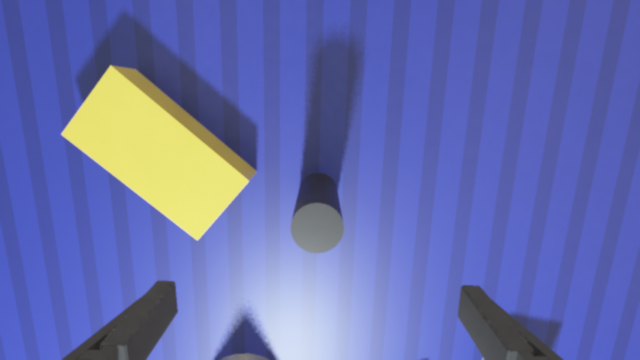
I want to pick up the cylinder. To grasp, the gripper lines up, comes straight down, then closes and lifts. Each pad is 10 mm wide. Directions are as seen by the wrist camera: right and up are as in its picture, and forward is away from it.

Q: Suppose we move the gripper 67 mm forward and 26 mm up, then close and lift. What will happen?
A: It's held firmly, and lifts cleanly.
